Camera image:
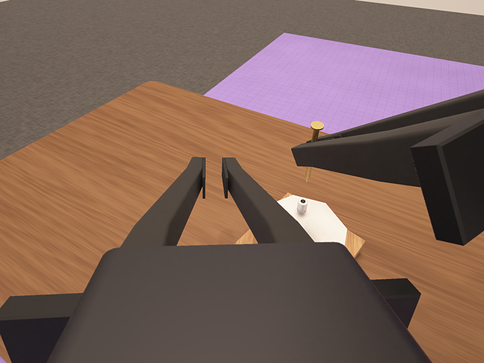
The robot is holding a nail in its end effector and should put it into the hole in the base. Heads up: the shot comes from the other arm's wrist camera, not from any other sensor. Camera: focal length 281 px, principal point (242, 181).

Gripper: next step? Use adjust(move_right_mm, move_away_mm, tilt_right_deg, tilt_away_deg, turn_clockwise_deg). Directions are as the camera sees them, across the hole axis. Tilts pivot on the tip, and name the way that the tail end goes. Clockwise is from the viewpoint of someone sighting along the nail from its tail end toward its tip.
adjust(0.0, -0.1, 0, 0, 0)
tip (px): (306, 182)
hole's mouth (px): (303, 201)
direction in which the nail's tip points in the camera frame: [0.04, 0.67, 0.74]
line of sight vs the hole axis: 38.6°
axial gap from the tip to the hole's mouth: 19.6 mm
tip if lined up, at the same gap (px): (306, 182)
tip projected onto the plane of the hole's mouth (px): (303, 201)
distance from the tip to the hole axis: 0.1 mm
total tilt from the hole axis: 0.5°
